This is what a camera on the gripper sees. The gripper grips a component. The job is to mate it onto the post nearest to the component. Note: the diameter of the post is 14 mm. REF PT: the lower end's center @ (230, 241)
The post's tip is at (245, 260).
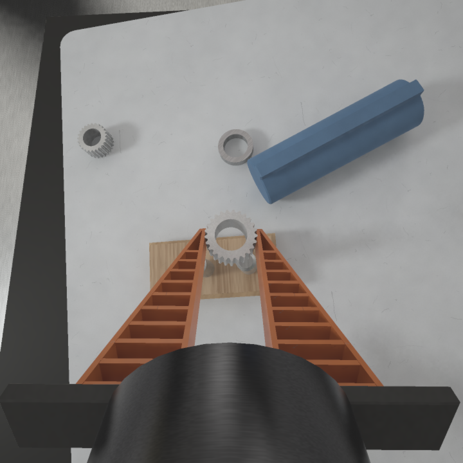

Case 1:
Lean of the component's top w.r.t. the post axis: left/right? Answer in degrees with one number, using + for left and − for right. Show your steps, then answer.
Lower end at (230, 241)
10 mm back along its center line: (230, 237)
If it were straight, that would be at (229, 239)
The difference has a component of 1.8 px right
At about 1.82 px/mm, that's 1.8 / 1.82 = 1.0 mm
Its top leans asin(1.0 / 10) = 6° that way, so its lower end points left
=> -6
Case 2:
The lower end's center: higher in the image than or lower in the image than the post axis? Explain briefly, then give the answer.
Lower end at (230, 241), post at (245, 260)
Gap along the axis ≈ 42.8 mm
Pushed straight on, it lands at (237, 250)
Its miss has a component of 10.2 px toward the top of the picture
Scale that way ≈ 1.45 px/mm
Offset = 10.2 / 1.45 = 7.0 mm
=> higher
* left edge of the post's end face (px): (238, 261)
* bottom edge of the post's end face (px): (245, 268)
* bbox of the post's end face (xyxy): [238, 253, 253, 268]
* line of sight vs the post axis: 6°
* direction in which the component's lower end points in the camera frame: [0.00, 0.26, 0.96]
